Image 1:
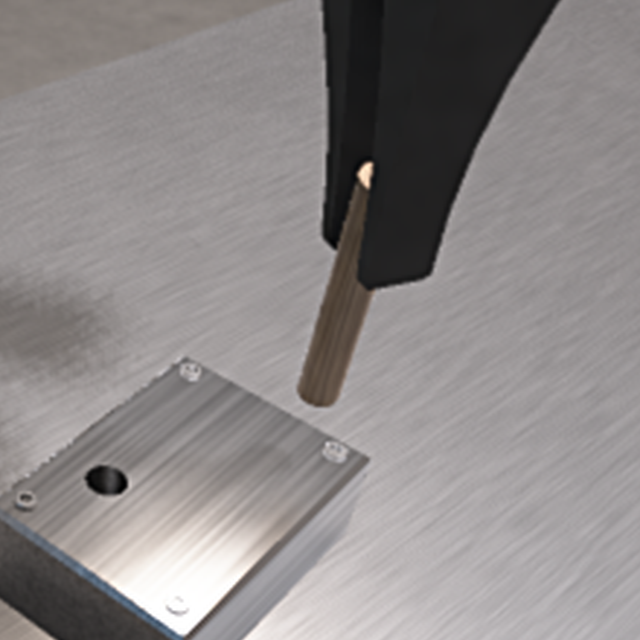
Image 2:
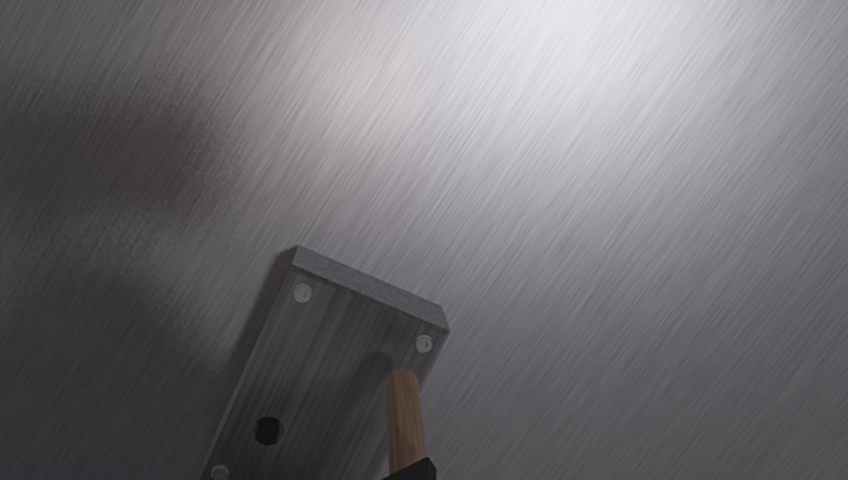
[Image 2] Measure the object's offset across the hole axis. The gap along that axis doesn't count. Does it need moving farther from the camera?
Yes.
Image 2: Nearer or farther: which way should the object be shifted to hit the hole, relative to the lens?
Farther
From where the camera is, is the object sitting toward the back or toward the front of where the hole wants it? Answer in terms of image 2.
front
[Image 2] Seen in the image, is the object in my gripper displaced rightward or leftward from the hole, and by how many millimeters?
Rightward, 32.3 mm
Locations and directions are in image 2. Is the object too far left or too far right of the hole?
right
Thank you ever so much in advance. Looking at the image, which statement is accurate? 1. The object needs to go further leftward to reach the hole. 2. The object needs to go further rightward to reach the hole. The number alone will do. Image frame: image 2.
1
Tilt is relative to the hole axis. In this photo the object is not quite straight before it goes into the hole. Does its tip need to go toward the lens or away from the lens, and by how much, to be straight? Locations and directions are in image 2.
Away from the lens, 11°
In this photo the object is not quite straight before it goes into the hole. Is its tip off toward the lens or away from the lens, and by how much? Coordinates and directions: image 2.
Toward the lens, 11°
